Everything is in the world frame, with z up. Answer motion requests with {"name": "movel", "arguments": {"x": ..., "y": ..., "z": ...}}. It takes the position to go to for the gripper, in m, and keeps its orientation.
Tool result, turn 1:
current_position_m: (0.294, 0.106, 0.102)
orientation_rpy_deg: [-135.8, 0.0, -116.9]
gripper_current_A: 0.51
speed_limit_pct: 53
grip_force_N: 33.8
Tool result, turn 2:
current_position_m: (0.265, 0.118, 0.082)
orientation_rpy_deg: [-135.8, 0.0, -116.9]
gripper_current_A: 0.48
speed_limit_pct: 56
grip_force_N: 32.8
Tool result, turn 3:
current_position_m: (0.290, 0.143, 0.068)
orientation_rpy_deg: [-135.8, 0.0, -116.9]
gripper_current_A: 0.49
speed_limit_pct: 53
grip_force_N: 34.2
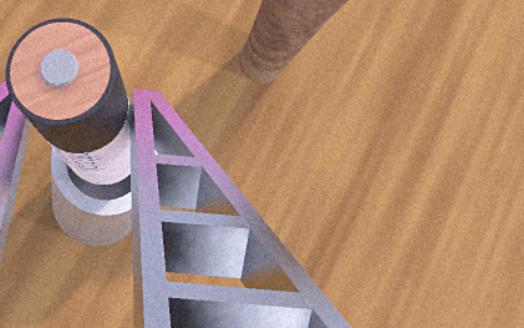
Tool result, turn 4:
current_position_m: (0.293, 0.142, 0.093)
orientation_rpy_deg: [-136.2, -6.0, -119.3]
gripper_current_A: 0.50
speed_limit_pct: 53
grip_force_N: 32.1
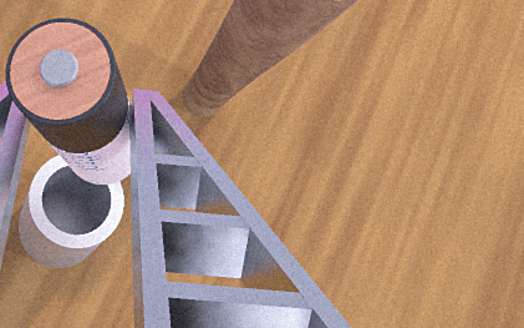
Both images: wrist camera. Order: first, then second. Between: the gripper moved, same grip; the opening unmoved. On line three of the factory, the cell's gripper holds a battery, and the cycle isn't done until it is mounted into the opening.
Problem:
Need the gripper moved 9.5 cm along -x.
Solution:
{"name": "movel", "arguments": {"x": 0.198, "y": 0.142, "z": 0.093}}

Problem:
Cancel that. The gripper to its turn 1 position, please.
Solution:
{"name": "movel", "arguments": {"x": 0.294, "y": 0.106, "z": 0.102}}
